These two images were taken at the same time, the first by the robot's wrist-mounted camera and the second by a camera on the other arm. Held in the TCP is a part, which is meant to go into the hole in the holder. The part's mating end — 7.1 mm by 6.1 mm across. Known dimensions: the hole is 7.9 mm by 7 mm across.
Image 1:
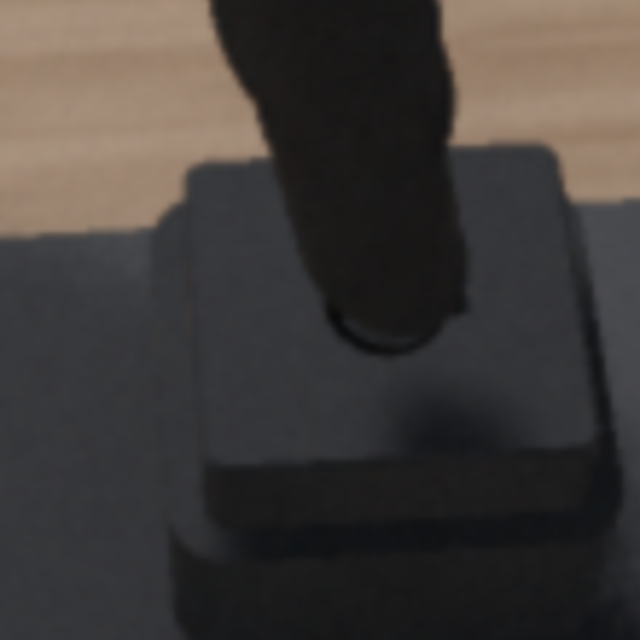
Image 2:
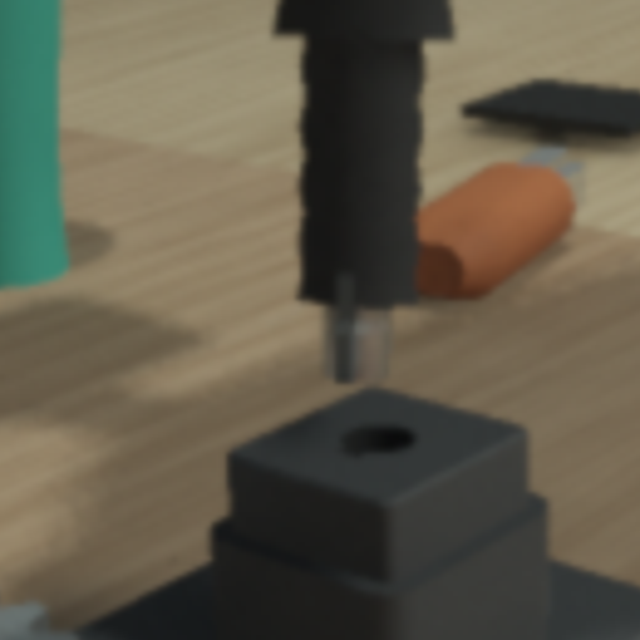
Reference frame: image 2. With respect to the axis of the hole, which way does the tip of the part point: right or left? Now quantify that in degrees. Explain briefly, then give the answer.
Tip at [355, 375]
30 mm back along its center line: [363, 24]
If it were straight, that would be at [344, 30]
The difference has a component of 19.4 px right
At about 11.99 px/mm, that's 19.4 / 11.99 = 1.6 mm
Its back end leans asin(1.6 / 30) = 3° that way, so its tip points left
Final answer: left, 3°

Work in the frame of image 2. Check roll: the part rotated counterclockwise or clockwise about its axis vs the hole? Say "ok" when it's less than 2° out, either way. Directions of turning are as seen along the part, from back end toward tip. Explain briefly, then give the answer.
Across its tip, its midline runs from [323, 373] to [388, 378]
Matched to the hole, that would run from [330, 371] to [381, 380]
So it's rolled about 24° counterclockwise
Final answer: counterclockwise

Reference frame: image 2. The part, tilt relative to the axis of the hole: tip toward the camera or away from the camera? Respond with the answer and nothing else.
toward

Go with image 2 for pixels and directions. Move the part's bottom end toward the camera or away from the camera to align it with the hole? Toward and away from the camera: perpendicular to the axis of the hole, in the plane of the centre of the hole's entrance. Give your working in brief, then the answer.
Image 2: tip at [355, 375], hole at [378, 439]
Image 1: tip at [393, 295], hole at [385, 300]
Let g be the gap along the axis, d the offset away from image 2's camera, and s the offset to the right in image 2
s ≈ -1.9 mm
In image 2 it looks 5.7 mm out along the axis: 0.93 g + 0.38 d = 5.7
In image 1 it looks 0.3 mm out along the axis: 0.46 g - 0.69 d + 0.56 s = 0.3
Solving: g = 5.5 mm, d = 1.7 mm
Final answer: toward
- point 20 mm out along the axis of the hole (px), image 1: [404, 113]
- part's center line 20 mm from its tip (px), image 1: [351, 127]
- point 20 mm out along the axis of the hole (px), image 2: [372, 220]
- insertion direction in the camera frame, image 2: [0.02, 0.88, 0.48]
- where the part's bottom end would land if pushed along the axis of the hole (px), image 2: [357, 432]
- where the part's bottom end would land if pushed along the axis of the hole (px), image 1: [388, 341]
